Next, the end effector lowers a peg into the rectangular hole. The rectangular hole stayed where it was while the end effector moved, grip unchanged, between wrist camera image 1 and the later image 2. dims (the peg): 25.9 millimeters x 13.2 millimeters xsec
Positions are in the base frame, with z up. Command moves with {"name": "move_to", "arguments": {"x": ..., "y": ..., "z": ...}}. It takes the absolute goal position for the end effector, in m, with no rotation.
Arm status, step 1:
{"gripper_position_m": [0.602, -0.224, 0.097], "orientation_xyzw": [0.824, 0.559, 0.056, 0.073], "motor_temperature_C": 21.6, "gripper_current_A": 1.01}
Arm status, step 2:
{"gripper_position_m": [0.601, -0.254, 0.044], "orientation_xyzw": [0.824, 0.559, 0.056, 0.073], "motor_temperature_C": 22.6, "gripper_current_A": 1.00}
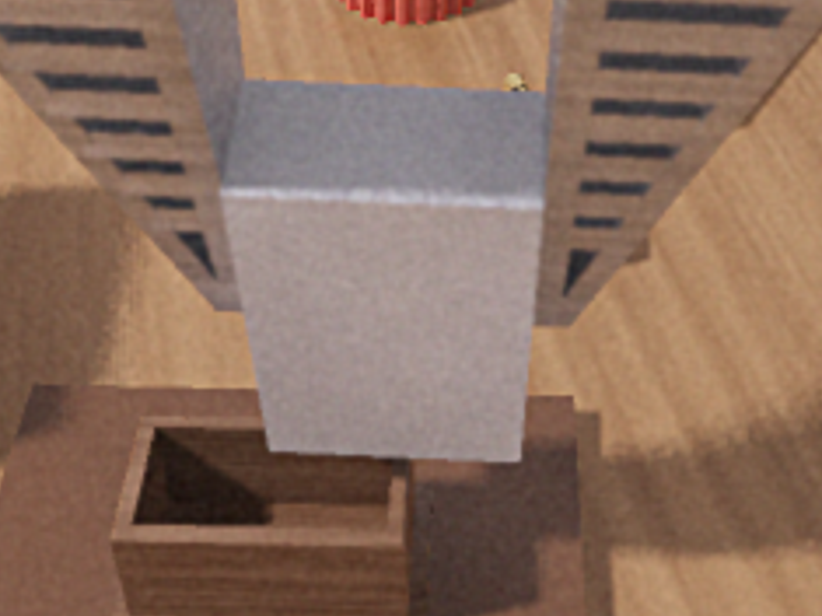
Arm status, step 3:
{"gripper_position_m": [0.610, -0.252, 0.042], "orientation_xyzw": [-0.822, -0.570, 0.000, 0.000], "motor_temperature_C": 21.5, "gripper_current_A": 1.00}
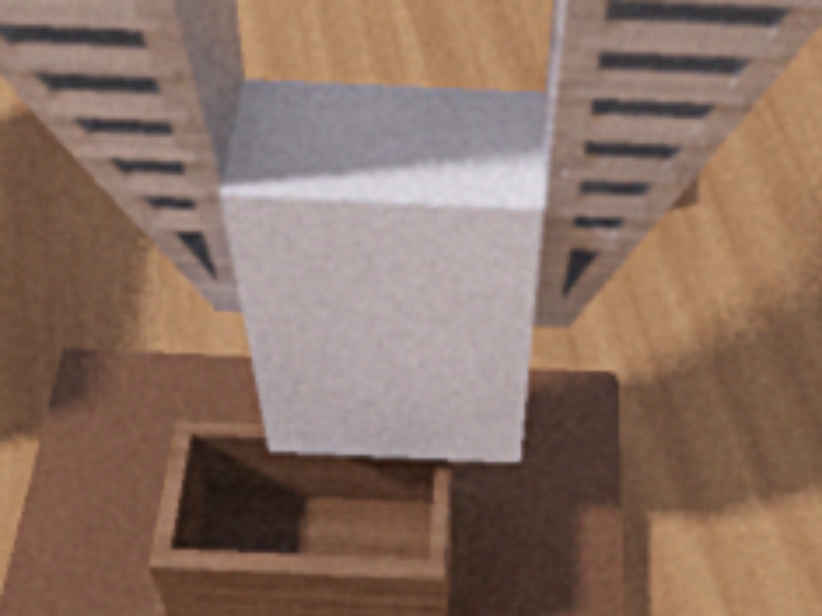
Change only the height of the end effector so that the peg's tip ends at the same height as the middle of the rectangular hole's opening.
{"name": "move_to", "arguments": {"x": 0.610, "y": -0.252, "z": 0.038}}

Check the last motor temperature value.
21.5 C

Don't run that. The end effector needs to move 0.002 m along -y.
{"name": "move_to", "arguments": {"x": 0.610, "y": -0.254, "z": 0.042}}
